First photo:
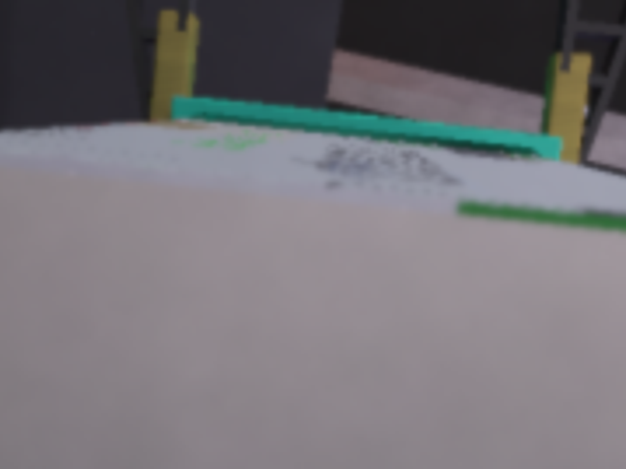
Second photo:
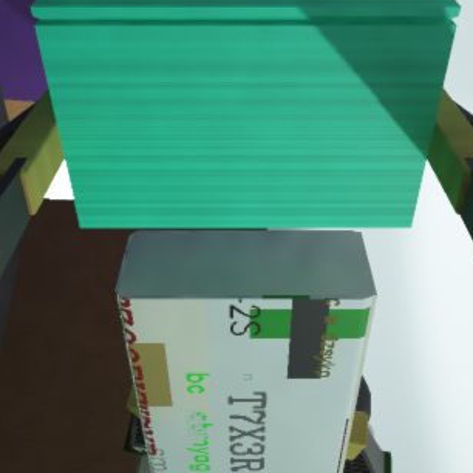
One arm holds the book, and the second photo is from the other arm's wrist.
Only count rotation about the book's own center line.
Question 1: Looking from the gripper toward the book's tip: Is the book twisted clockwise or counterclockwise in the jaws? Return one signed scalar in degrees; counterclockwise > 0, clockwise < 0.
-9
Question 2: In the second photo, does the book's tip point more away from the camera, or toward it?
Toward
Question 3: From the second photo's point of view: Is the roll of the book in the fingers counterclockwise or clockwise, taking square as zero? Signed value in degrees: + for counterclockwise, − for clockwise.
9
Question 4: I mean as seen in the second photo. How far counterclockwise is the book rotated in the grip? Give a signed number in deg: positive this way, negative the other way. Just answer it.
9
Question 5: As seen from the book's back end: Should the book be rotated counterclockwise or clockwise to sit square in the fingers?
Counterclockwise
